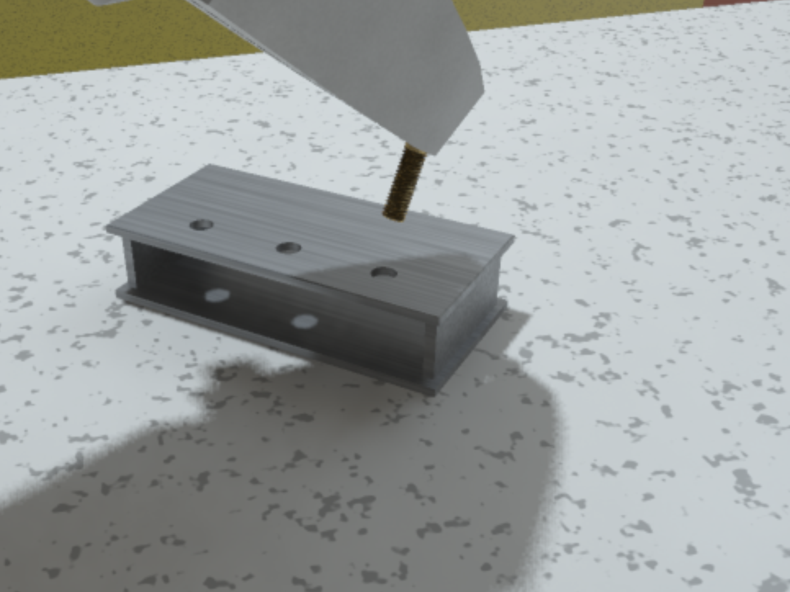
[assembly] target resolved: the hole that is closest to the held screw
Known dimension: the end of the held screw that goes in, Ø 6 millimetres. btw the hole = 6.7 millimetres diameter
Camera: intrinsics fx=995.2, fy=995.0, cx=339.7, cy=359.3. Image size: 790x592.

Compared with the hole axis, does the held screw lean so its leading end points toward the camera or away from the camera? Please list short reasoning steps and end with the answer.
If it were straight, the held screw would be seen about 64° from end-on
It's seen about 75° from end-on
Its top leans 75 - 64 = 11° away from the camera, so its leading end points toward the camera
Answer: Toward
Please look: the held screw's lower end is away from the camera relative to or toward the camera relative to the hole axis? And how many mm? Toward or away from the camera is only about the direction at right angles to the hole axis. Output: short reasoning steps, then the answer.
Leading end at (392, 217), hole at (383, 273)
Gap along the axis ≈ 15.2 mm
Pushed straight in, it lands at (391, 273)
Its miss has a component of 0.2 px away from the camera
Scale that way ≈ 1.97 px/mm
Offset = 0.2 / 1.97 = 0.1 mm
Answer: 0.1 mm away
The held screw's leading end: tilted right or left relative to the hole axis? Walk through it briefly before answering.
Leading end at (392, 217)
10 mm back along its center line: (406, 178)
If it were straight, that would be at (394, 178)
The difference has a component of 12.2 px right
At about 4.27 px/mm, that's 12.2 / 4.27 = 2.9 mm
Its top leans asin(2.9 / 10) = 17° that way, so its leading end points left
Answer: Left
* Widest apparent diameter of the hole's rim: 27 px
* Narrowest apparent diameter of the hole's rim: 13 px
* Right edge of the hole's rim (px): (397, 273)
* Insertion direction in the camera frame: [0.00, 0.83, 0.56]
